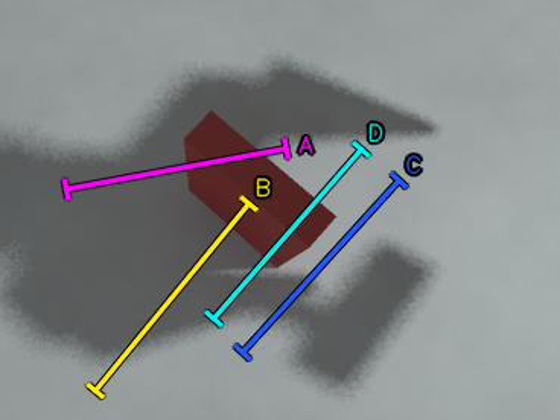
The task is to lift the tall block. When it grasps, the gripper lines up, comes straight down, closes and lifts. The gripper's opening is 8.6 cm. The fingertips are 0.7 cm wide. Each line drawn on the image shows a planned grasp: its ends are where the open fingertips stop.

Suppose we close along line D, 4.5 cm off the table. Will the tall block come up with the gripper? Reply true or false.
true
